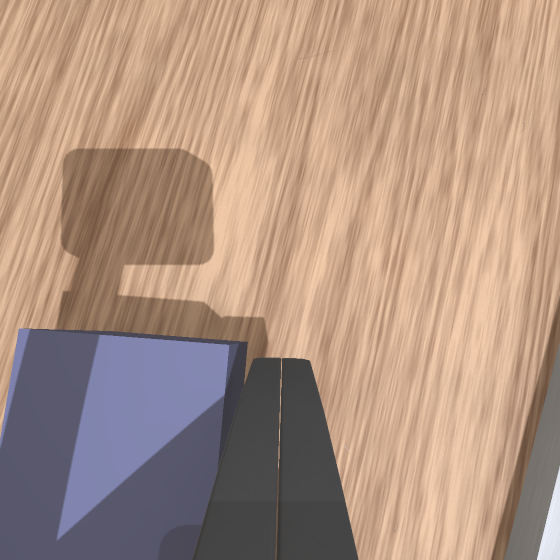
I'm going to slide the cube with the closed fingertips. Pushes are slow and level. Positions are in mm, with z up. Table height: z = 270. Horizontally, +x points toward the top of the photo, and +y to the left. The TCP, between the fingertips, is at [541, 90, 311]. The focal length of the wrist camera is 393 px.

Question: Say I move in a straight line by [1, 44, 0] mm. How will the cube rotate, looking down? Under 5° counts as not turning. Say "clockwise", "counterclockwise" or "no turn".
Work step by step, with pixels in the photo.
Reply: The push goes from [281, 368] to [114, 365].
In the photo, it goes mostly left.
The center of mass is at [146, 423]. Projected to the push's height, it's at [126, 436].
The push's line passes above the center of mass.
Pushing left, above the center of mass, turns it counterclockwise.
Answer: counterclockwise

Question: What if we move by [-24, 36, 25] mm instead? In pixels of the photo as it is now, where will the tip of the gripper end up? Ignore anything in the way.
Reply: [94, 506]

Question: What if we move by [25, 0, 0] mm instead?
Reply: [281, 275]

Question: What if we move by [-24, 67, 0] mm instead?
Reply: [19, 463]

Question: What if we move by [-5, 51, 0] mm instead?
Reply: [89, 387]
